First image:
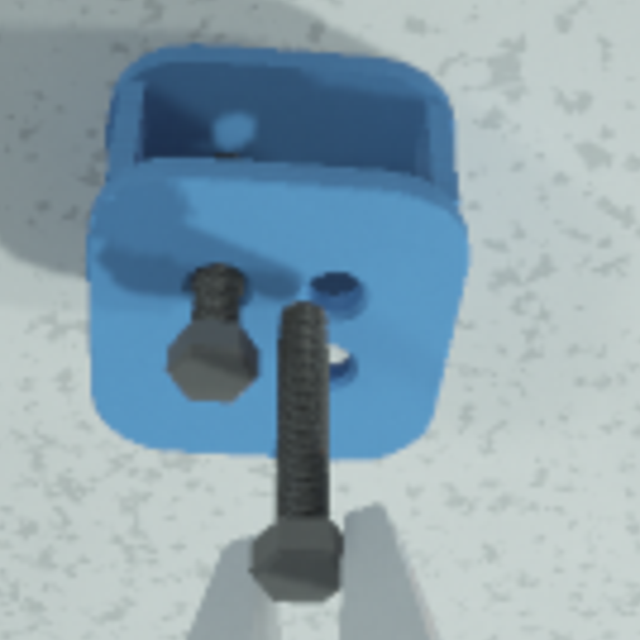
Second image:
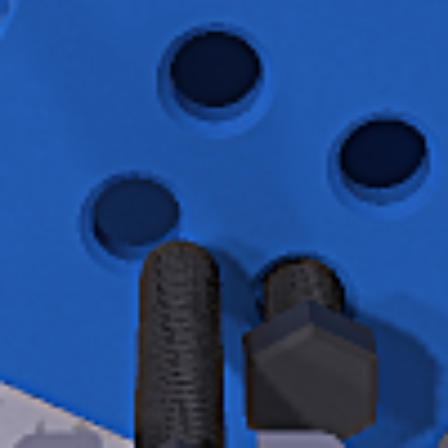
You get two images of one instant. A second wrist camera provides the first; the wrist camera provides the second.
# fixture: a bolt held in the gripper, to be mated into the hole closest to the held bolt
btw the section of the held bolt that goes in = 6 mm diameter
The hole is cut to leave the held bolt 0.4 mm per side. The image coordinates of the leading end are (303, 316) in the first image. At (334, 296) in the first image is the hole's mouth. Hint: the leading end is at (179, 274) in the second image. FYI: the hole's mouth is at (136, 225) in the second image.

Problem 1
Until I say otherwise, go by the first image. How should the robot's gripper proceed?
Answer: Move the bolt 3.8 mm right and 0.7 mm away from the camera. Then slide it straight in.
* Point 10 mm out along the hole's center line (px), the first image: (335, 356)
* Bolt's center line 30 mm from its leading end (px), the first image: (302, 517)
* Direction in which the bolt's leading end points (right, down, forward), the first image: [0.00, -0.81, 0.58]
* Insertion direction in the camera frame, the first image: [0.00, -0.81, 0.58]
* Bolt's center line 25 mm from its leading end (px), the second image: (179, 443)
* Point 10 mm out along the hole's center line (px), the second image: (134, 283)
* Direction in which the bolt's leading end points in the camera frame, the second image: [0.00, -0.52, 0.86]
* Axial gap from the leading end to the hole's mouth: 4.2 mm
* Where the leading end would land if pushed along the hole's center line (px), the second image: (179, 251)
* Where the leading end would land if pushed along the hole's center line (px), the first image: (303, 292)
